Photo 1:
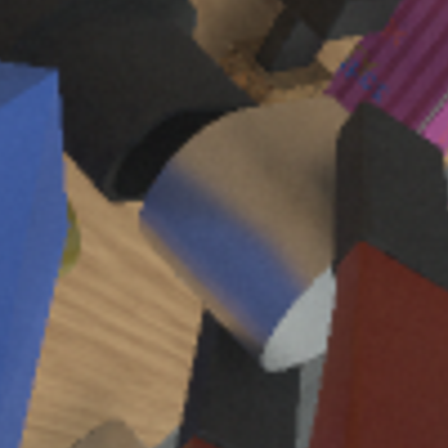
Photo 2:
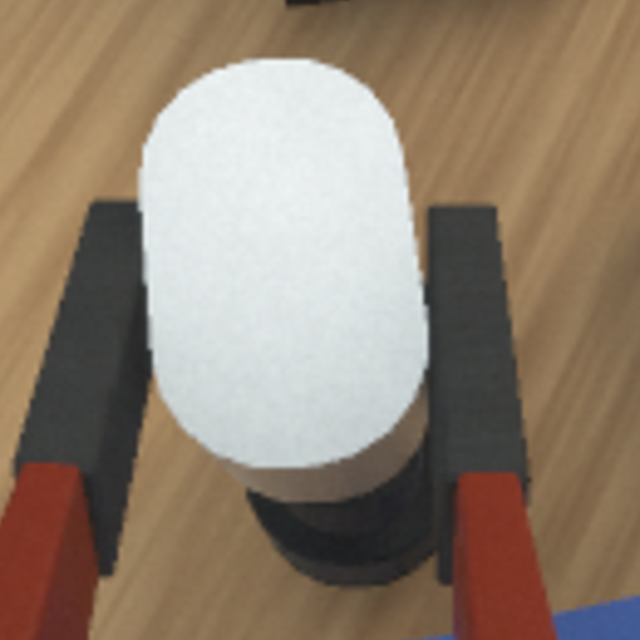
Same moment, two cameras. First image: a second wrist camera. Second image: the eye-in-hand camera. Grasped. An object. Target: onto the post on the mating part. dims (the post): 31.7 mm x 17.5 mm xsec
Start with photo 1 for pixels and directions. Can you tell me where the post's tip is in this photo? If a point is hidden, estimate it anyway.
(187, 153)
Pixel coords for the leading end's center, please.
(244, 167)
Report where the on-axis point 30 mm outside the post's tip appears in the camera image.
(335, 305)
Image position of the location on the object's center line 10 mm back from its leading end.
(292, 216)
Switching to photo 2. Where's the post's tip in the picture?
(341, 364)
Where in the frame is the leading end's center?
(305, 323)
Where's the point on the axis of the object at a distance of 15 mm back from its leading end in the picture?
(290, 284)
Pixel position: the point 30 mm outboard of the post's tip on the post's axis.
(326, 279)
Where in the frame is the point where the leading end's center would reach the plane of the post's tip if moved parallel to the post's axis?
(310, 341)
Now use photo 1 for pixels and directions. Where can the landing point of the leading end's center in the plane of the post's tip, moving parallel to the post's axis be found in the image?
(211, 134)
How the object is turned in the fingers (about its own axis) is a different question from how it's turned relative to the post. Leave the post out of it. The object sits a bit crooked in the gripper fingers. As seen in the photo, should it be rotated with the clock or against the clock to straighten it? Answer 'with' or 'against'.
with
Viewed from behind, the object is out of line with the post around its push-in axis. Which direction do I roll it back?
Clockwise
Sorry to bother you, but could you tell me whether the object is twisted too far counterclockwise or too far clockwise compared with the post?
Counterclockwise
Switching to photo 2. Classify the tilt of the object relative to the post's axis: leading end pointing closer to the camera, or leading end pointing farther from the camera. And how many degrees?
2° farther
